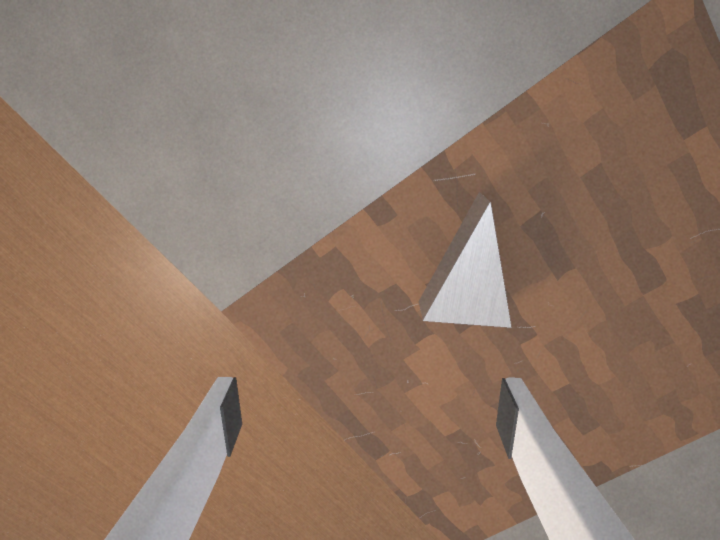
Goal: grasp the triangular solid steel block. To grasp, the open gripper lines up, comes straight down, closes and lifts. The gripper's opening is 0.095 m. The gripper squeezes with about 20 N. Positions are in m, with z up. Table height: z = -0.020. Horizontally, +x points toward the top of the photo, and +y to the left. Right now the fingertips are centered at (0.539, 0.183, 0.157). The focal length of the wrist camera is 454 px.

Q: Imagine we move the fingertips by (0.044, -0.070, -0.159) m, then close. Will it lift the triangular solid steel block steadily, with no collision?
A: No

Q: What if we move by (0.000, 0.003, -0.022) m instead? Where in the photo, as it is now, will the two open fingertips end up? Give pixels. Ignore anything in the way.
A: (247, 366) and (478, 367)

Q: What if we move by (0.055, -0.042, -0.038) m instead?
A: (356, 228) and (595, 227)

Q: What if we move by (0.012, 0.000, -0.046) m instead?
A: (263, 314) and (474, 314)

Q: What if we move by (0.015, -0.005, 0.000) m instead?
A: (248, 366) and (516, 367)

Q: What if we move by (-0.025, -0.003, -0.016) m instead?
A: (262, 425) and (488, 426)

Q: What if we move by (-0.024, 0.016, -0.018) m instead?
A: (218, 419) and (441, 420)

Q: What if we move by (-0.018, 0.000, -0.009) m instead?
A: (250, 422) and (487, 424)

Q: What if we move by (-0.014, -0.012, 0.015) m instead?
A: (267, 462) and (540, 463)
